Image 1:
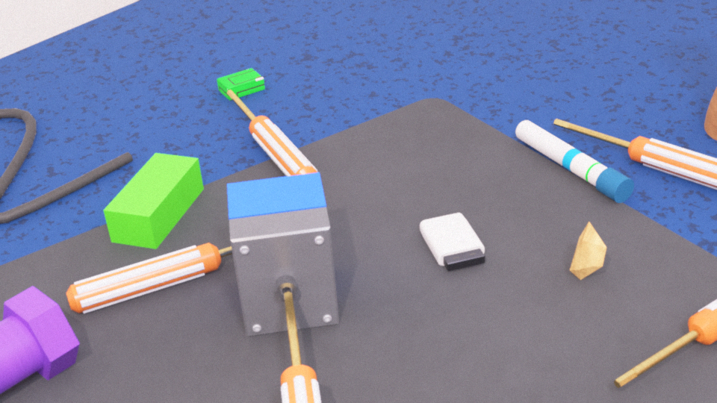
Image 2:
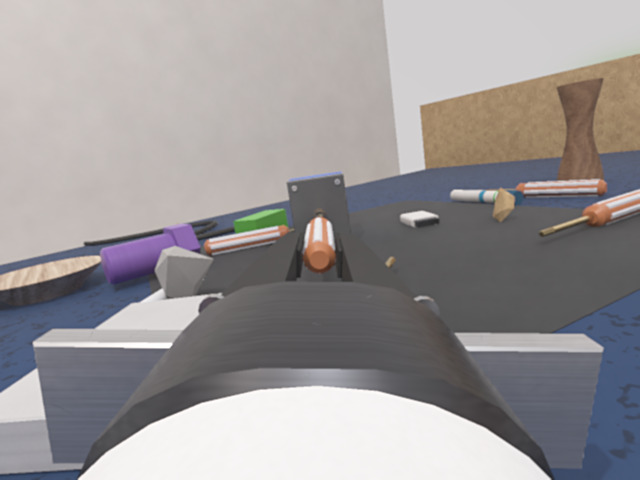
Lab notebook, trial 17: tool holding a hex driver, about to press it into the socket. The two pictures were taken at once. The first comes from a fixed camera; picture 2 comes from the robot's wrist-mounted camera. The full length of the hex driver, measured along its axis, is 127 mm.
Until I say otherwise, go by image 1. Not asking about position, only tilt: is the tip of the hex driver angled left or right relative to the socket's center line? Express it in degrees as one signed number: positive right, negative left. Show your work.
Tip at (287, 294)
50 mm back along its center line: (297, 371)
If it were straight, that would be at (297, 371)
The difference has a component of 0.0 px right
At about 2.47 px/mm, that's 0.0 / 2.47 = 0.0 mm
Its back end leans asin(0.0 / 50) = 0° that way
So: 0

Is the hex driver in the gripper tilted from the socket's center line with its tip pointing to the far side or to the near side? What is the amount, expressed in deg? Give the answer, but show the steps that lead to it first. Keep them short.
If it were straight, the hex driver would be seen about 39° from end-on
It's seen about 39° from end-on
Its back end leans 39 - 39 = 0°
So: 0 deg

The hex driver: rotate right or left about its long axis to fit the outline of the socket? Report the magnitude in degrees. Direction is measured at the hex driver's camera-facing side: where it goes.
Can't tell exactly from this view: probably between 31 deg left and 3 deg right. A closer look or another angle would help.

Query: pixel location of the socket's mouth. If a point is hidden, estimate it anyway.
(286, 291)

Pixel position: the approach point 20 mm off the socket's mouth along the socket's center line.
(290, 320)

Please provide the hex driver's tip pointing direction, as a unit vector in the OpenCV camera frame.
[-0.14, -0.55, 0.82]

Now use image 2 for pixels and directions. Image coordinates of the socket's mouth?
(319, 214)

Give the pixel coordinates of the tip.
(319, 215)

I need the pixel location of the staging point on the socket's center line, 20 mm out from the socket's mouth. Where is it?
(319, 218)

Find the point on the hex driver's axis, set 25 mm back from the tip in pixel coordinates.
(319, 221)

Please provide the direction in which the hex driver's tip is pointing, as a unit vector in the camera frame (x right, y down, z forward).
[0.00, -0.21, 0.98]

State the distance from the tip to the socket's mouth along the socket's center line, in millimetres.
1.5 mm

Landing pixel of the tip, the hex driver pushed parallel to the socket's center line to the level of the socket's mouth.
(319, 215)

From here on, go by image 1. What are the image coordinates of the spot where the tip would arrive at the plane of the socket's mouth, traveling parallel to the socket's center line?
(287, 292)

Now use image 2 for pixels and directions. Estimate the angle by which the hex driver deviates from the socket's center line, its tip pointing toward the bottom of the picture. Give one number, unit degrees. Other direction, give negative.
0

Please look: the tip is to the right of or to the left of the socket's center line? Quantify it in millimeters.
Right, 0.5 mm
